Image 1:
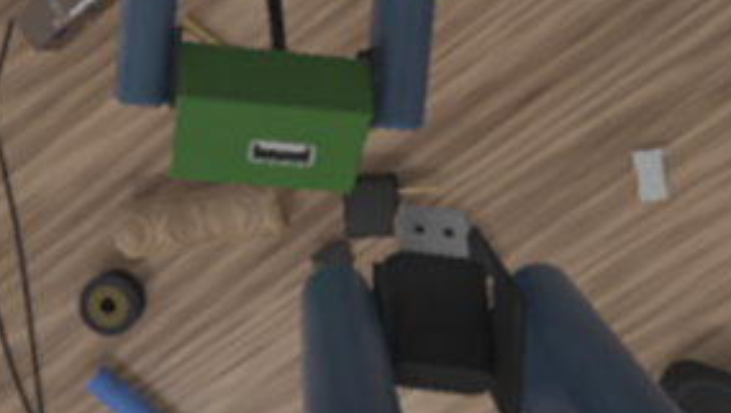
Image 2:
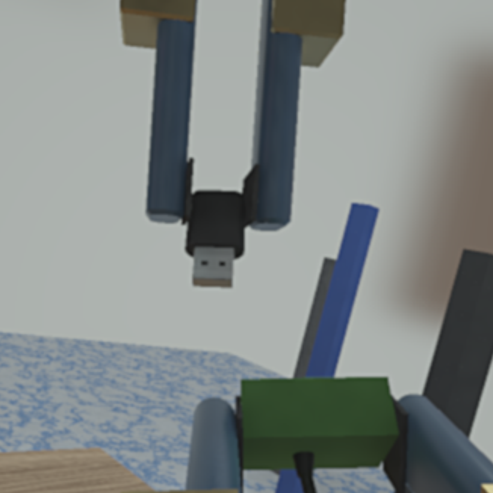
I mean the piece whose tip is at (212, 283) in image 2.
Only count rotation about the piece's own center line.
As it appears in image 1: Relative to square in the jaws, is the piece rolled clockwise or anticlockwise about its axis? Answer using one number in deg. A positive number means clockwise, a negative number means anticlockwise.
8
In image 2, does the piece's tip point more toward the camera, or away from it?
toward
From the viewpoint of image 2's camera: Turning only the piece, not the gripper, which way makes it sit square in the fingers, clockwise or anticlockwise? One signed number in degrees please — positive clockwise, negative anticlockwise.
8
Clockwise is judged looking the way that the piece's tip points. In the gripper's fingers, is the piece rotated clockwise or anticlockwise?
clockwise
